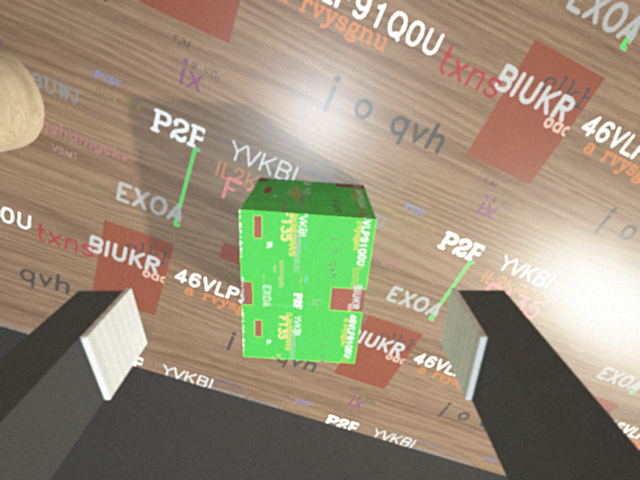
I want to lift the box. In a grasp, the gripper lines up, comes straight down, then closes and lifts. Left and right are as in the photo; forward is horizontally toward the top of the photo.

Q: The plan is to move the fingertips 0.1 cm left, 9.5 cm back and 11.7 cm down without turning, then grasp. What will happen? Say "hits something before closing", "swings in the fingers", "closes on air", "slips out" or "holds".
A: holds

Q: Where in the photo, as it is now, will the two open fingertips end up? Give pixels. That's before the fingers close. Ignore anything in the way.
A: (244, 320) and (373, 320)

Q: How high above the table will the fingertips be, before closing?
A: 2.5 cm
